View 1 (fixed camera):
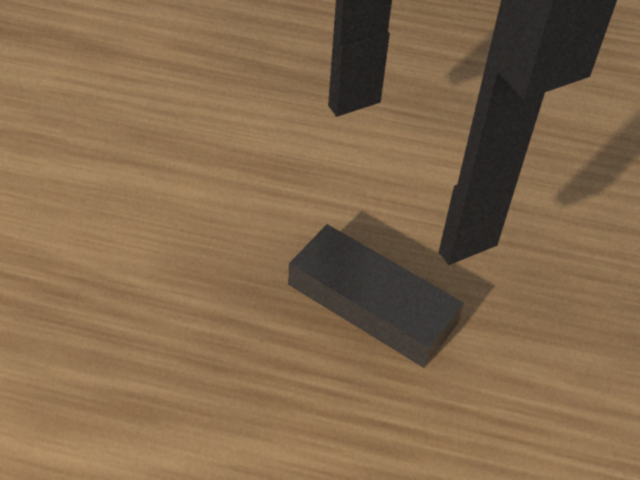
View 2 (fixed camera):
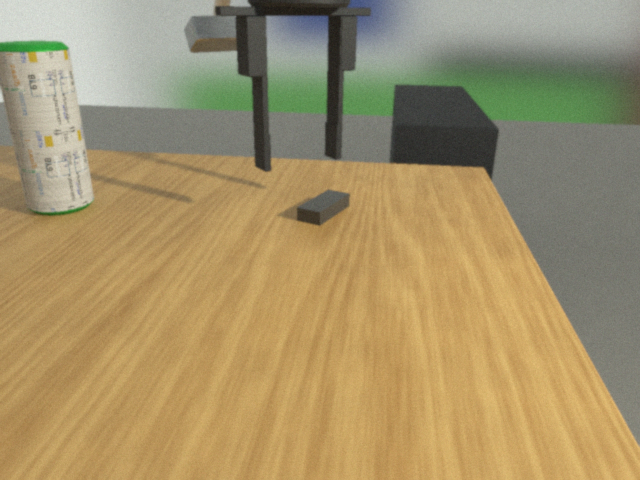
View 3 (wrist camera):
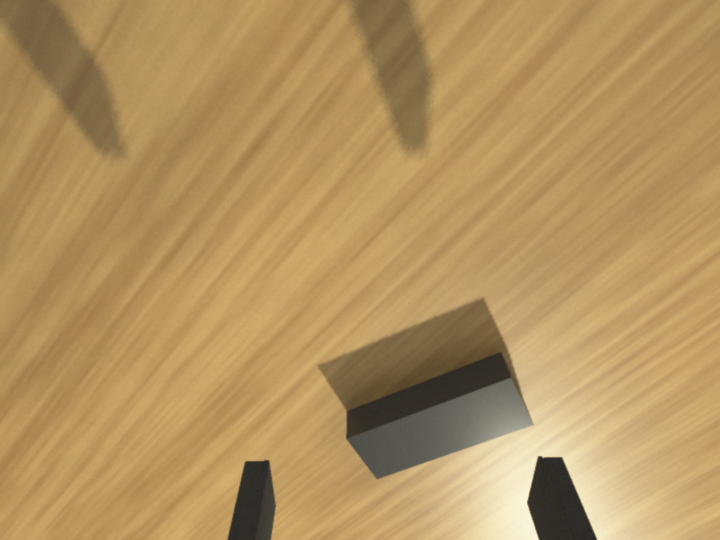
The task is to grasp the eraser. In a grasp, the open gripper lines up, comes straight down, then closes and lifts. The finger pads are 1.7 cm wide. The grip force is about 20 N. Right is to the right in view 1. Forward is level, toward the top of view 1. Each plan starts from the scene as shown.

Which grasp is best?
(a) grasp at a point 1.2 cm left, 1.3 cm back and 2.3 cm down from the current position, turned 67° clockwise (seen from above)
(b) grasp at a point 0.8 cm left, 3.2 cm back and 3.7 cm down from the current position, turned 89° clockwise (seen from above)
(b)

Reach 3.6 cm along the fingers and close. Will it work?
No.

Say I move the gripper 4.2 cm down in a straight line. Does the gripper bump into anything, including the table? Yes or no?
Yes

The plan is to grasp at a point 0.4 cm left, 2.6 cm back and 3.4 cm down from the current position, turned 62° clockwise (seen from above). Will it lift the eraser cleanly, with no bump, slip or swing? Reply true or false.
true

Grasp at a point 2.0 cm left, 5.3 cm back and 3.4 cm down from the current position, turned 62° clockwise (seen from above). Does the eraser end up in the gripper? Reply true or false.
false
